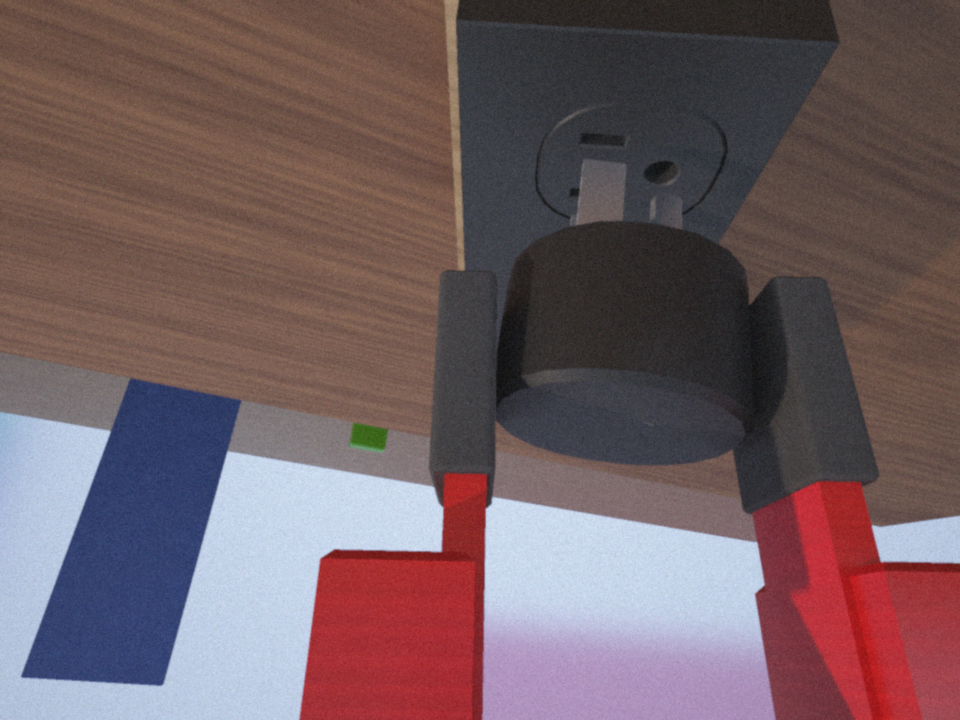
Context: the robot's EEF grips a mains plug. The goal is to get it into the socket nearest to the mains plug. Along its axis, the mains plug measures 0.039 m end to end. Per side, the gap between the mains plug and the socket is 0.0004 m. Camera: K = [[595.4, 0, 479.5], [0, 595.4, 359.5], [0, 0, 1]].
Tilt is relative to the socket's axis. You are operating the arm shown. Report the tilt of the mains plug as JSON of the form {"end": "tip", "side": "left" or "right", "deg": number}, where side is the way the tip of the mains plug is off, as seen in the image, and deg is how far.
{"end": "tip", "side": "right", "deg": 4}

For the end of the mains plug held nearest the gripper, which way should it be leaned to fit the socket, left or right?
right

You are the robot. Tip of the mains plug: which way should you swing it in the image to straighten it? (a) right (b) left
b

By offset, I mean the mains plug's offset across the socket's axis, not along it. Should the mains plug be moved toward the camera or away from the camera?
away from the camera

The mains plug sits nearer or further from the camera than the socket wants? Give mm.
Nearer, 3.5 mm.
